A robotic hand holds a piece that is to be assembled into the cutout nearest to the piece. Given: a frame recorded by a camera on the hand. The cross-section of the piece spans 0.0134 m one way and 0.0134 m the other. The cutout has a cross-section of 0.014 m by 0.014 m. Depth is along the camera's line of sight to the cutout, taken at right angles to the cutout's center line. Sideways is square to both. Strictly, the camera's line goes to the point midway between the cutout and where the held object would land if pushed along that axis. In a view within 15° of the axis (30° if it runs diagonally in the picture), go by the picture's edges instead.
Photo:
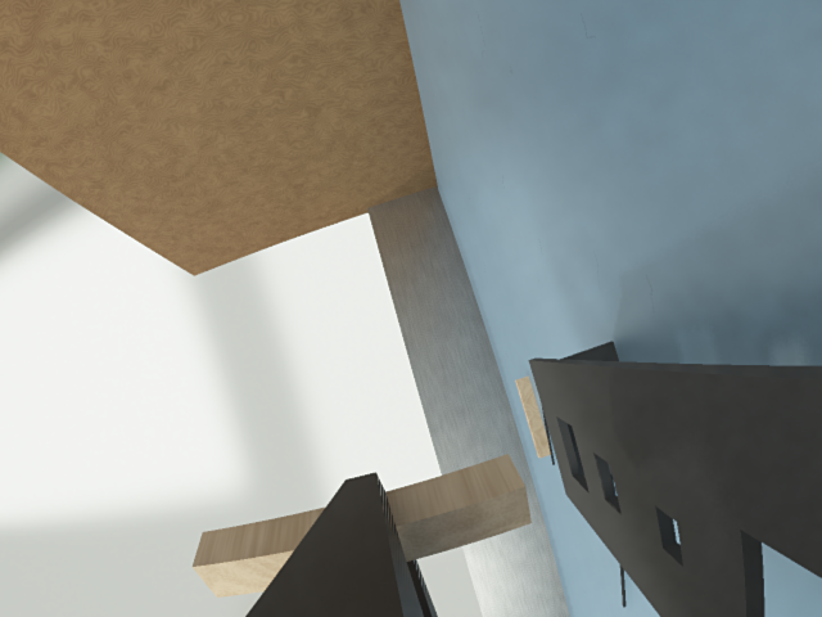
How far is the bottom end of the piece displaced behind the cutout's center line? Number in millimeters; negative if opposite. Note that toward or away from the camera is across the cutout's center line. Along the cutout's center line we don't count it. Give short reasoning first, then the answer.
Leading end at [520, 488], cutout at [607, 483]
Gap along the axis ≈ 22.5 mm
Pushed straight in, it lands at [603, 459]
Its miss has a component of 3.4 px toward the viewer
Scale that way ≈ 0.86 px/mm
Offset = 3.4 / 0.86 = 4.0 mm
So: -4.0

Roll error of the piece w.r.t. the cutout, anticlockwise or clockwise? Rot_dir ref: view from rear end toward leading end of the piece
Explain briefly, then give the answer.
Across its leading end, its midline runs from [516, 469] to [523, 506]
Matched to the cutout, that would run from [513, 464] to [526, 511]
So it's rolled about 27° clockwise
So: clockwise

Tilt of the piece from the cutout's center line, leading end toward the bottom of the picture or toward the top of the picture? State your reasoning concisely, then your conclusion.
Leading end at [520, 488]
50 mm back along its center line: [330, 542]
If it were straight, that would be at [333, 535]
The difference has a component of 6.9 px toward the bottom of the picture
At about 3.74 px/mm, that's 6.9 / 3.74 = 1.8 mm
Its rear end leans asin(1.8 / 50) = 2° that way, so its leading end points toward the top of the picture
So: up

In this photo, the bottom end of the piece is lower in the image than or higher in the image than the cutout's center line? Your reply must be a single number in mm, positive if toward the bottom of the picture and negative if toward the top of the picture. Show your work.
Leading end at [520, 488], cutout at [607, 483]
Gap along the axis ≈ 22.5 mm
Pushed straight in, it lands at [603, 459]
Its miss has a component of 23.4 px toward the top of the picture
Scale that way ≈ 3.76 px/mm
Offset = 23.4 / 3.76 = 6.2 mm
So: -6.2

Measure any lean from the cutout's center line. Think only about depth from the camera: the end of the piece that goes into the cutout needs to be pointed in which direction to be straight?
Toward the camera

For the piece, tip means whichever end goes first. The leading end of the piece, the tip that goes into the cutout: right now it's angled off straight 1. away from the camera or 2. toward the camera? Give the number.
1
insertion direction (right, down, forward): [0.95, -0.30, -0.06]
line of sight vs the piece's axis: 82°
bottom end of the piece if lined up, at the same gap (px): [526, 511]
